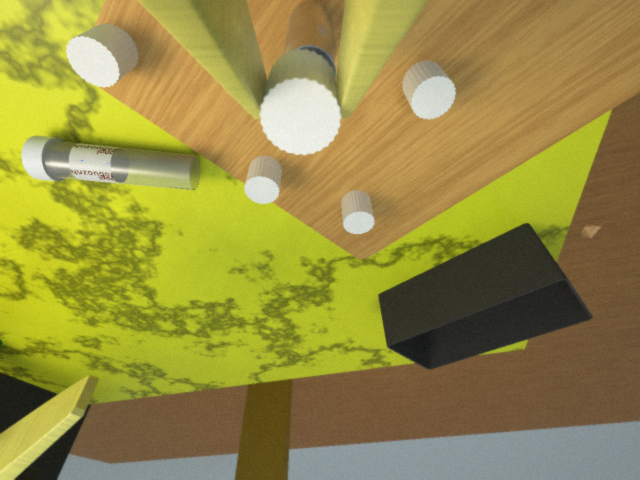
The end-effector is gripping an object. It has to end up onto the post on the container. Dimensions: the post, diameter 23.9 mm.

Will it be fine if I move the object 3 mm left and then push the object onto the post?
Not yet. That move goes the wrong way. Move the object 3 mm right. Then slide it straight on.

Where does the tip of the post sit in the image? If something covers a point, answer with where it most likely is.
(309, 75)

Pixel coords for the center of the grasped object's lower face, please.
(302, 86)

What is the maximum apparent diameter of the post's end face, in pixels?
54

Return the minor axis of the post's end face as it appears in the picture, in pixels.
51

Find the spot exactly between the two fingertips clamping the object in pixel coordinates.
(302, 98)

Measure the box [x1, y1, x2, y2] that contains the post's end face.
[284, 46, 334, 100]

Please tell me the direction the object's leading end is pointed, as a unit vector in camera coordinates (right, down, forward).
[-0.02, -0.71, 0.70]

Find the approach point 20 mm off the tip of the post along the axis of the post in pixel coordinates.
(308, 92)

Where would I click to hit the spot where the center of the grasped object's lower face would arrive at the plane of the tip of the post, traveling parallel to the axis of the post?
(303, 74)

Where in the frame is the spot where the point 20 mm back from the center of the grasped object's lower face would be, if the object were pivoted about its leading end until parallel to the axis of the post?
(300, 106)

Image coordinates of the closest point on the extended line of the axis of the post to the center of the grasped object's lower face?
(309, 86)
